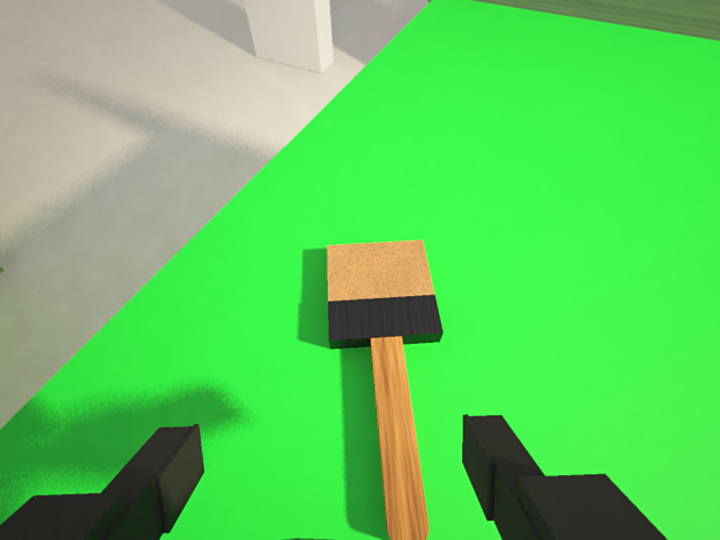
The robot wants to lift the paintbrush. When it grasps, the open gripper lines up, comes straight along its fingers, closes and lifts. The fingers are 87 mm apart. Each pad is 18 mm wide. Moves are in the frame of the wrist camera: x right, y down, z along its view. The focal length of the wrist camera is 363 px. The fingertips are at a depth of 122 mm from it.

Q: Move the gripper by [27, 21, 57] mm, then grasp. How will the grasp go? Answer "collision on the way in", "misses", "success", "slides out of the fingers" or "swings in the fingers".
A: success

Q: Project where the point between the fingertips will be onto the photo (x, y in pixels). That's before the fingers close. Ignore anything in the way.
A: [395, 431]

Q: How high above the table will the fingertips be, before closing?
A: 12 mm
